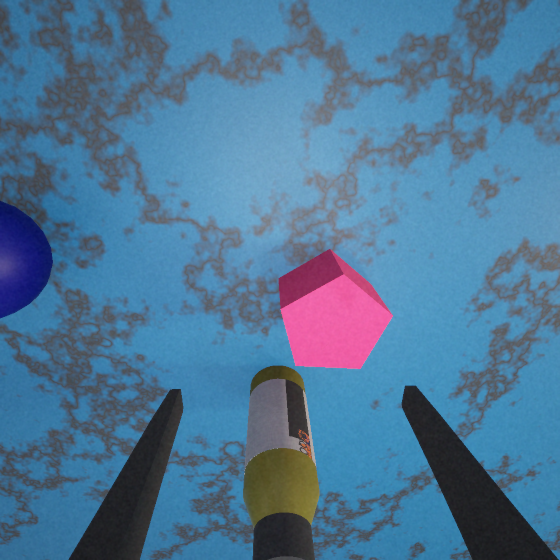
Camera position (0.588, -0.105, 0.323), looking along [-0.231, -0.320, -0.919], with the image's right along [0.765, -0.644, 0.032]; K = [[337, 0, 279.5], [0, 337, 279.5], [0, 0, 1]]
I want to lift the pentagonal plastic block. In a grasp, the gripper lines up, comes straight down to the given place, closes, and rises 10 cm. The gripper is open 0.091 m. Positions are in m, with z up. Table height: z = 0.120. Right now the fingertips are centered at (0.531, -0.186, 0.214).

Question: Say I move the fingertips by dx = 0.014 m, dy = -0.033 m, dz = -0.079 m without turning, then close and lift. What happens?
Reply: It's held firmly, and lifts cleanly.

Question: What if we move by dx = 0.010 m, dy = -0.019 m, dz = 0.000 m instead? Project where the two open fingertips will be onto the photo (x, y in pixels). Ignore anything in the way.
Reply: (231, 413) and (445, 409)

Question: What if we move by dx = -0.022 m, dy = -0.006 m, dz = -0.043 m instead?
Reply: (181, 369) and (347, 366)
